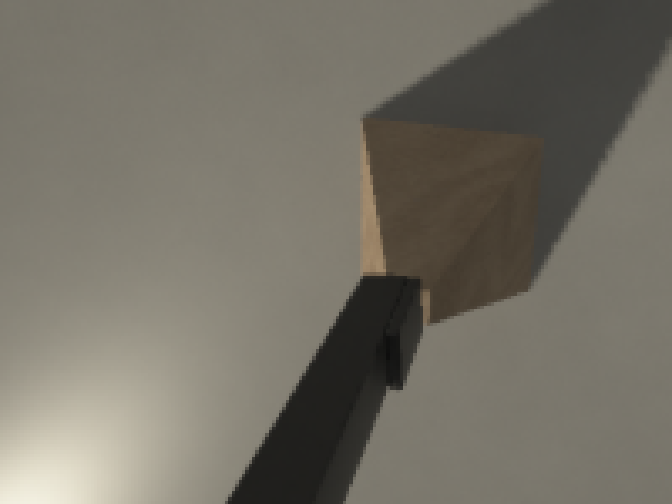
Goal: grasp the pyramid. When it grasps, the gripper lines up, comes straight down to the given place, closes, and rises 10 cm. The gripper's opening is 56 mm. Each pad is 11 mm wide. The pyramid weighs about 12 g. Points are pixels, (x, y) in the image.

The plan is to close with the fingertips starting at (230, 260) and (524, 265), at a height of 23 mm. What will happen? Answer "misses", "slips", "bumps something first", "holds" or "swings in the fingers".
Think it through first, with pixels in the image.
Way in: clear.
The fingers overlap it by 11 mm from their tips.
Width at the pads: 17 mm
Once gripped, the pads press on it about 25° from head-on.
Weight: about 12 g
Center of mass: (438, 233), 1 mm horizontally from the middle of where it's gripped
The pads can hold that.
Answer: holds
